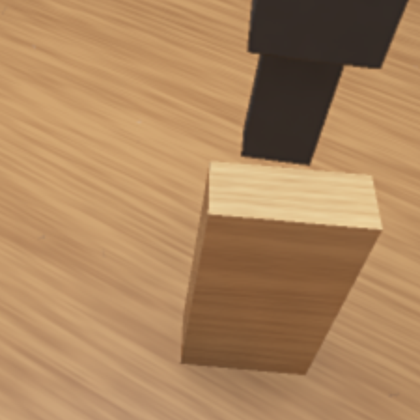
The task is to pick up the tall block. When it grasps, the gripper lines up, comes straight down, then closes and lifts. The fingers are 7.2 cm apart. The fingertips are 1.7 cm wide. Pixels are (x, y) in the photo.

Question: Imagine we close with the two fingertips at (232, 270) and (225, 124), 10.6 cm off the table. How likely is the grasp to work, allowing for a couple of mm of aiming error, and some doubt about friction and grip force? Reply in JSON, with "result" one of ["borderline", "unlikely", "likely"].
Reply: {"result": "borderline"}
